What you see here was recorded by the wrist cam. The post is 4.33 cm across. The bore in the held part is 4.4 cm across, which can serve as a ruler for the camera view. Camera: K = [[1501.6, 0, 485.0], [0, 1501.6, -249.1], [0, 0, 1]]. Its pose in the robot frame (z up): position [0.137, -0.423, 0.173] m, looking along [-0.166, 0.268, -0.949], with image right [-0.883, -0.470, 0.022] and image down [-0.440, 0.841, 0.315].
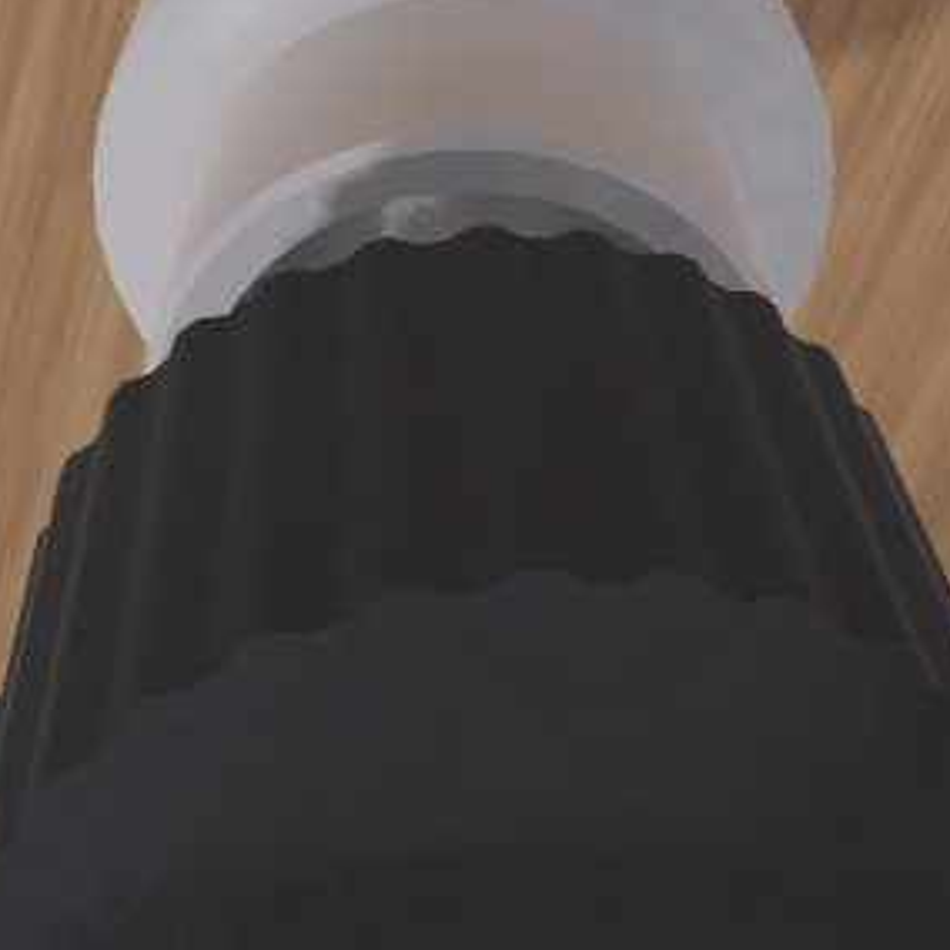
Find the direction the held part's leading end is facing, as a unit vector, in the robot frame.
[0.06, 0.03, -1.00]
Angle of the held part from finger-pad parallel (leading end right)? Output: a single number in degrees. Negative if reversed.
-4
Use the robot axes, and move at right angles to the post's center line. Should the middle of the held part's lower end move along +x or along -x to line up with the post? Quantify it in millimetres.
0.6 mm -x
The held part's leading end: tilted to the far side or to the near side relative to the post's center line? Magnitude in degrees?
0°
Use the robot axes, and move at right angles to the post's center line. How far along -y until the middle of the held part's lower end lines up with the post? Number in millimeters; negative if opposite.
-1.6
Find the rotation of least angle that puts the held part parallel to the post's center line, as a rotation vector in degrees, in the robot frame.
[-2, 4, 0]
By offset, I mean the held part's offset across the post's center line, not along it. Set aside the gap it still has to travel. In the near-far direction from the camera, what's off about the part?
It's too near the camera.
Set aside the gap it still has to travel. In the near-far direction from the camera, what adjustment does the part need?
Move it farther from the camera.
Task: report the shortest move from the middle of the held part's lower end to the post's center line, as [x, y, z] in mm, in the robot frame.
[-0.6, 1.6, 0.0]
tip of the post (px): [469, 421]
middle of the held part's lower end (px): [476, 593]
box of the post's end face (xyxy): [153, 149, 780, 659]
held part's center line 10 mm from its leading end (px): [494, 763]
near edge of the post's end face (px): [464, 149]
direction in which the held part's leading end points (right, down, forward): [-0.09, -0.32, 0.94]
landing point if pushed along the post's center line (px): [472, 401]
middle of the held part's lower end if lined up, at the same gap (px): [472, 616]
